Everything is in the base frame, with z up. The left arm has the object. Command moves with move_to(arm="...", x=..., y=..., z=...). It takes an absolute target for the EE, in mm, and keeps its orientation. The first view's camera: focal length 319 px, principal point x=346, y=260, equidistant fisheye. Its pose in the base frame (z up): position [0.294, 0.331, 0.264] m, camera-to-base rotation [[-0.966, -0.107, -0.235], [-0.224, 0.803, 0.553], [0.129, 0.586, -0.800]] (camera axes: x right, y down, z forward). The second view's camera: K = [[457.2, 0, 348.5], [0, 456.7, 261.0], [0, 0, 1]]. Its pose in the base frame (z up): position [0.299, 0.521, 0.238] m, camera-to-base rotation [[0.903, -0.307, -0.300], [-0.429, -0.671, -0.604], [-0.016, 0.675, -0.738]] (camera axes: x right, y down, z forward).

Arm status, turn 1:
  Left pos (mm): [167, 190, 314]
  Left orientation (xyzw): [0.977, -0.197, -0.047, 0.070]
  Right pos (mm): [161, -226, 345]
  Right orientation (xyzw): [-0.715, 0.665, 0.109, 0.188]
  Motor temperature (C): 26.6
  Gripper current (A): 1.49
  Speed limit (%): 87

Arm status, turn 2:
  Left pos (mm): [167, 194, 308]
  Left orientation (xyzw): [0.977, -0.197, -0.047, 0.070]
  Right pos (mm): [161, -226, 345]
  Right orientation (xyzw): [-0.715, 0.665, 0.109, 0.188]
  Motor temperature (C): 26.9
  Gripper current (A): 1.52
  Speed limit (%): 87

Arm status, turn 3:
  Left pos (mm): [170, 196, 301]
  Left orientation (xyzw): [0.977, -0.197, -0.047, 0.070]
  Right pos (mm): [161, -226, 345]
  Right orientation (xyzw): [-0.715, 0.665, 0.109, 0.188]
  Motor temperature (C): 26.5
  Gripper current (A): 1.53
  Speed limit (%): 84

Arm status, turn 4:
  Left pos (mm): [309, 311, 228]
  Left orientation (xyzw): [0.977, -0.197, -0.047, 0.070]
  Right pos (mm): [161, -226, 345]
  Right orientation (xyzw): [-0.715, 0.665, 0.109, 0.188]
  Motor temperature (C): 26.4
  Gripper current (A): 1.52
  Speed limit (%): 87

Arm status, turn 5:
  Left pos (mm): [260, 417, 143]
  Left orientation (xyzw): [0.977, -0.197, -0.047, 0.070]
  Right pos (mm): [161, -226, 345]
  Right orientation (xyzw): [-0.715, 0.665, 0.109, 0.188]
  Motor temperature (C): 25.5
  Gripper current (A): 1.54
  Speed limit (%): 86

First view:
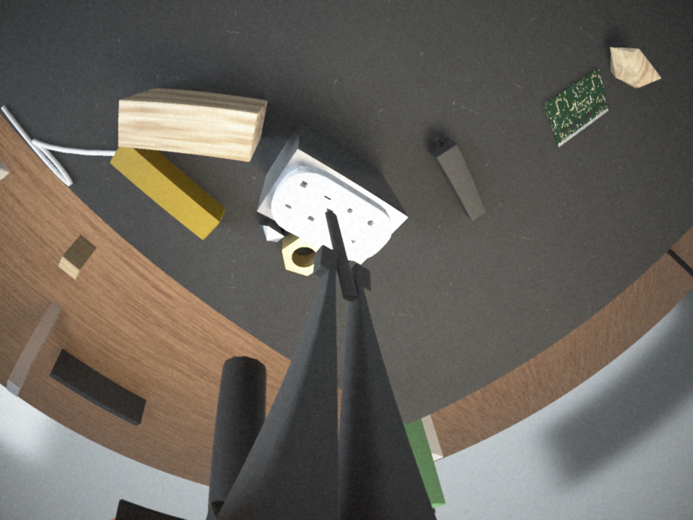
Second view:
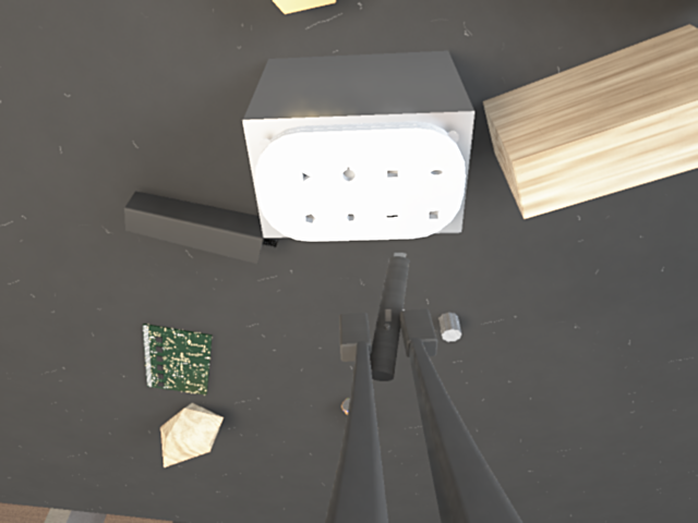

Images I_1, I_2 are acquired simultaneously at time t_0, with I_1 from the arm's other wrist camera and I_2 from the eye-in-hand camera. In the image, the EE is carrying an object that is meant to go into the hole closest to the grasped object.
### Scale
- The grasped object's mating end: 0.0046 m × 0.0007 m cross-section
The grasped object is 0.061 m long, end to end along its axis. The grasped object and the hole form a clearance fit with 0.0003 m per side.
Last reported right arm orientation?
[-0.715, 0.665, 0.109, 0.188]
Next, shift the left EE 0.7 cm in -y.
move_to(arm="left", x=260, y=410, z=143)
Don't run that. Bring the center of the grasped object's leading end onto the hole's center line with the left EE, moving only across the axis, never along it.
move_to(arm="left", x=260, y=422, z=142)
